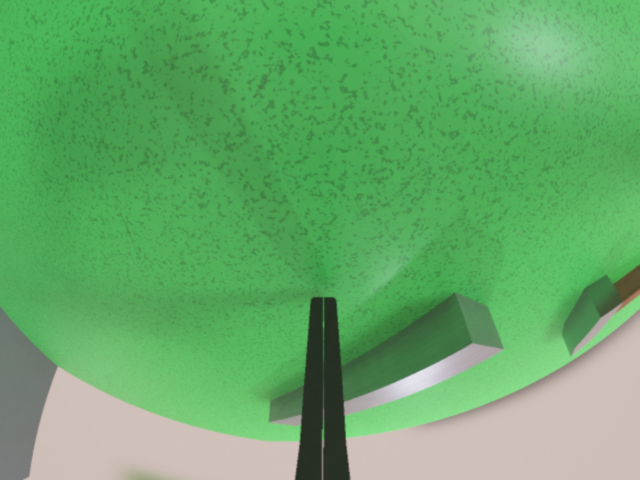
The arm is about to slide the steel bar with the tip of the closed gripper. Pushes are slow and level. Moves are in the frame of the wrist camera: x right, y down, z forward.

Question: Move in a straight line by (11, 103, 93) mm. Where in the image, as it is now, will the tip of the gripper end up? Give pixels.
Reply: (334, 390)

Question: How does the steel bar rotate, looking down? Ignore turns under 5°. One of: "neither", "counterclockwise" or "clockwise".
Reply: neither
